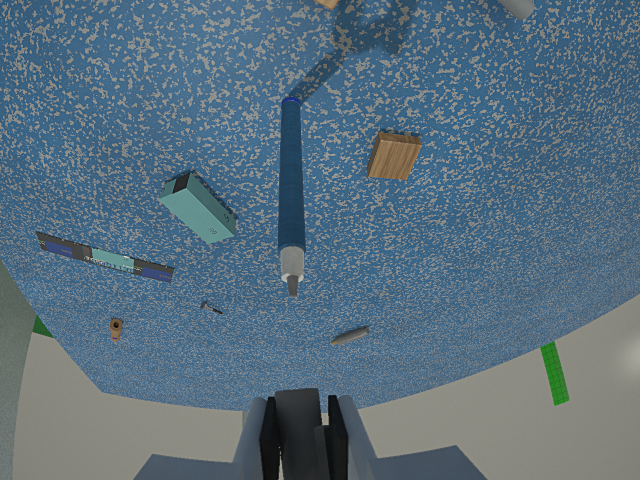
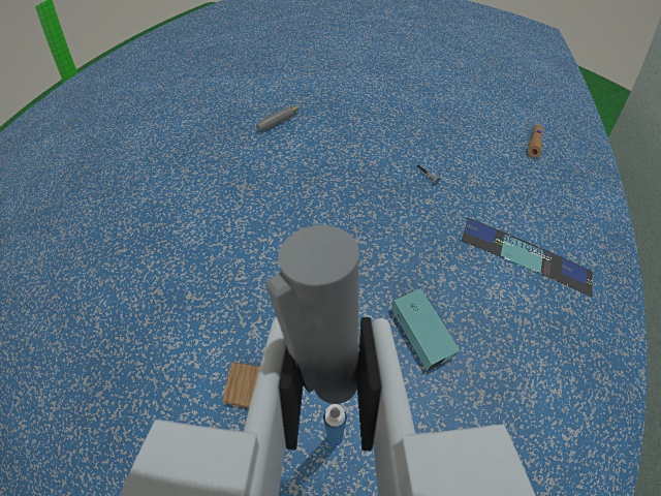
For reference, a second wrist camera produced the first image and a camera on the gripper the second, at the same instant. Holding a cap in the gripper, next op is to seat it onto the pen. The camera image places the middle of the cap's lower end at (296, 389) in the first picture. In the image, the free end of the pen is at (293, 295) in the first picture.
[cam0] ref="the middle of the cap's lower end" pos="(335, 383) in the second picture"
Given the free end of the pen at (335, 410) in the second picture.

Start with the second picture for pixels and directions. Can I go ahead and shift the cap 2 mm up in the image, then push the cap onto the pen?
No. That move goes the wrong way. Swing the cap's rear end 3 deg right and 7 deg down in the image, pivoting on its leading end. Shift the cap 2 mm down in the image. Then guide it straight on.
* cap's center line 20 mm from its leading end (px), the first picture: (305, 472)
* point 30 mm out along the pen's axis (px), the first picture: (297, 416)
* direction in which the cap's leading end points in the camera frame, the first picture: [-0.11, -0.88, 0.47]
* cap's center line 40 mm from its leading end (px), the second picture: (321, 273)
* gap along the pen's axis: 23 mm
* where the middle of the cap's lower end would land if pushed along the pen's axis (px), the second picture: (335, 403)
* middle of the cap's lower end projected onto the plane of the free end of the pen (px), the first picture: (292, 299)

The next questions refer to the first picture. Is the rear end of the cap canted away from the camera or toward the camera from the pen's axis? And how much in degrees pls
away, 7 deg

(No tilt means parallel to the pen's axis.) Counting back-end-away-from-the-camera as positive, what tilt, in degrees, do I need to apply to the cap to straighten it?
-7 degrees

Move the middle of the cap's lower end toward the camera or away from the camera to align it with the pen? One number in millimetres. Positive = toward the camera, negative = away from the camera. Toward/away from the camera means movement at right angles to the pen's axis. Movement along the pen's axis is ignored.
2

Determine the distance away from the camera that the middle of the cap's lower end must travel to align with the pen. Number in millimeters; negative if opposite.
-2
